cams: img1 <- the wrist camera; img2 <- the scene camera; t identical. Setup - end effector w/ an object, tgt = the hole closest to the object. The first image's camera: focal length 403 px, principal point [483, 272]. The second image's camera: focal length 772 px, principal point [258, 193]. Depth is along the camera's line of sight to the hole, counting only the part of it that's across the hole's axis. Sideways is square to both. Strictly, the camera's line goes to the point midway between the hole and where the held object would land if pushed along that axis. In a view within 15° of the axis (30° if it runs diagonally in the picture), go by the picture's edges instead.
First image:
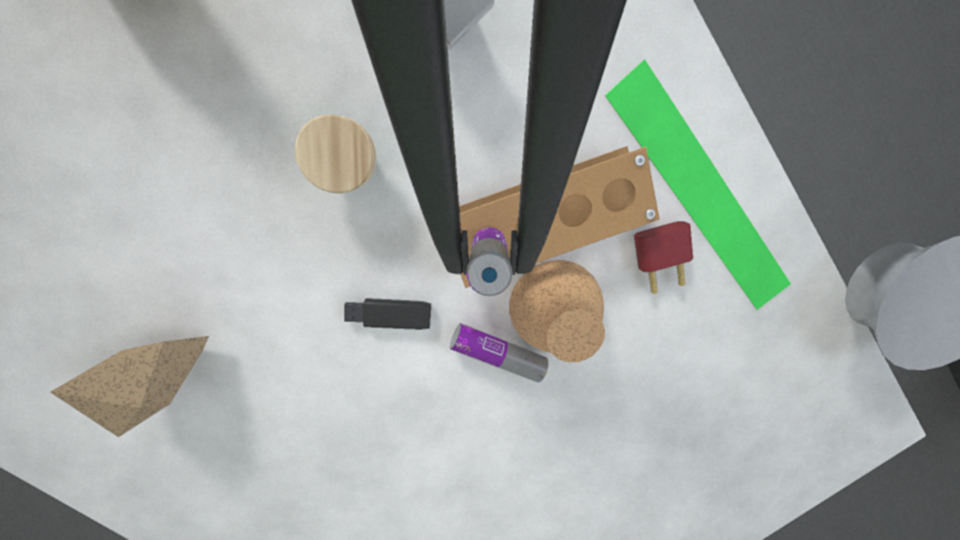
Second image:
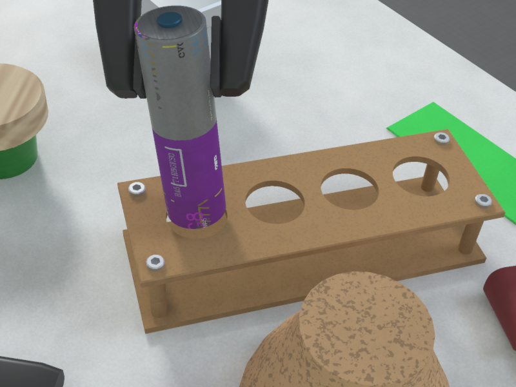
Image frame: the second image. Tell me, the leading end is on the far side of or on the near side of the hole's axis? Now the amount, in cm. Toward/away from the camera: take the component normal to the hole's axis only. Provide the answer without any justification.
0.0 cm
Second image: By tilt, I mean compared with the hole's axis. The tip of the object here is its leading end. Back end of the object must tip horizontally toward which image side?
Right
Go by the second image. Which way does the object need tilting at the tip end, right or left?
Left
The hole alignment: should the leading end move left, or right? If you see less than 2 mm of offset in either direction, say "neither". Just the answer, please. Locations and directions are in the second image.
neither
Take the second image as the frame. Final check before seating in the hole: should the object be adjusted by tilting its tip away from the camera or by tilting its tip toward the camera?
It should be adjusted by tilting its tip 4° away from the camera.
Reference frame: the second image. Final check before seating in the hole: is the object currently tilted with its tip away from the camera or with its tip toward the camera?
It is tilted with its tip 4° toward the camera.
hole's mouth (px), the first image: [488, 241]
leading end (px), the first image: [489, 243]
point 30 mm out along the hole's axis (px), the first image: [495, 256]
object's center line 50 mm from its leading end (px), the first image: [489, 265]
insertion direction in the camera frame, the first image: [-0.09, -0.31, 0.94]
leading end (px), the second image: [196, 209]
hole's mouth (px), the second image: [196, 215]
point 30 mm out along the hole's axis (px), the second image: [196, 144]
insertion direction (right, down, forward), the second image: [-0.05, 0.70, 0.72]
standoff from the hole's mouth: 0.3 cm
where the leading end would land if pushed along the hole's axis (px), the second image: [196, 215]
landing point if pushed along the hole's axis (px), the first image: [488, 242]
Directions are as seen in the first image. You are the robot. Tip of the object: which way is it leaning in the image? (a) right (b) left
a
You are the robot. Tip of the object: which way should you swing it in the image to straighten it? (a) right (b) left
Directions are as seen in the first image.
b
